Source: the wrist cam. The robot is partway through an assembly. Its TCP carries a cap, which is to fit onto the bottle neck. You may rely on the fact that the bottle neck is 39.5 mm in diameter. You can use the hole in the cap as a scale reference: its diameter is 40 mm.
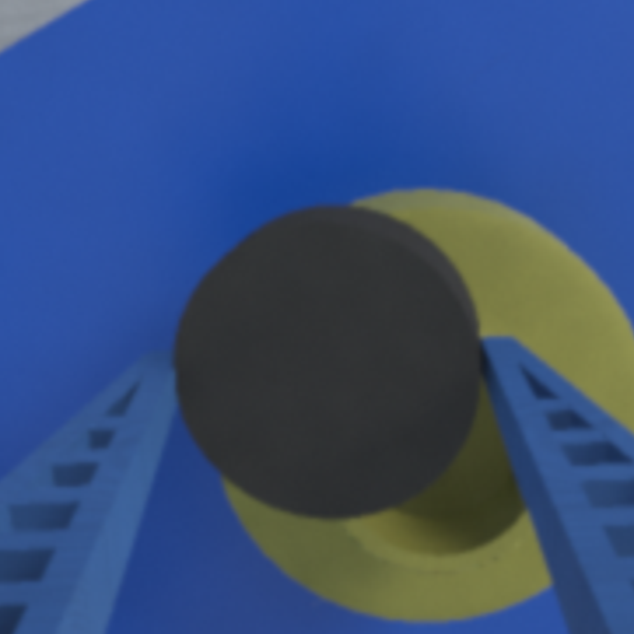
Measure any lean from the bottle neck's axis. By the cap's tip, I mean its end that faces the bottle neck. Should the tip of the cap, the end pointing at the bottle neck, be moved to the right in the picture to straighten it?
No

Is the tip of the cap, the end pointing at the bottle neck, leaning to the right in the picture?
Yes

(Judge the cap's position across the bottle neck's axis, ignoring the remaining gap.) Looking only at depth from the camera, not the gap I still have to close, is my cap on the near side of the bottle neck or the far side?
It's on the near side.

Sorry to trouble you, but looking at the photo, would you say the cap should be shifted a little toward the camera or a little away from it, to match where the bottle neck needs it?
away

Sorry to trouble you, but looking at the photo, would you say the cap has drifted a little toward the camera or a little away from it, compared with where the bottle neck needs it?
toward

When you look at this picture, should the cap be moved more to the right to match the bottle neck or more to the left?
right

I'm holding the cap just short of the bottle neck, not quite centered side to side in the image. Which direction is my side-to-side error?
Leftward.

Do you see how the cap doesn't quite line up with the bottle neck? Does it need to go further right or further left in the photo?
It needs to go further right.
